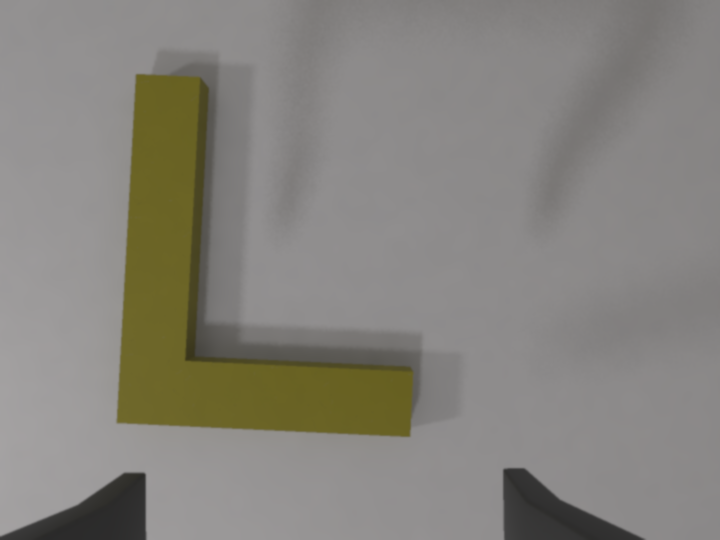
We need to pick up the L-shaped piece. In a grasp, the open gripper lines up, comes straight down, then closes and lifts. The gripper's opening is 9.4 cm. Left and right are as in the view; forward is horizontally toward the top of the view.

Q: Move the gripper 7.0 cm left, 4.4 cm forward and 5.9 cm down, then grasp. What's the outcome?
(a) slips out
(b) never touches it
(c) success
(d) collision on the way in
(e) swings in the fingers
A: c

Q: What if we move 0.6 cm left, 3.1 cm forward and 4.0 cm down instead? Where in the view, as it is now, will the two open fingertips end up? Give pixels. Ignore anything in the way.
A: [183, 362] and [449, 359]

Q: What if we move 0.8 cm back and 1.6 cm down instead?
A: [172, 505] and [485, 502]

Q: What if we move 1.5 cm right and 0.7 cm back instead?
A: [202, 536] and [560, 532]

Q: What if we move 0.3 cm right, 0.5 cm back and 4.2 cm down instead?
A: [211, 461] and [474, 458]
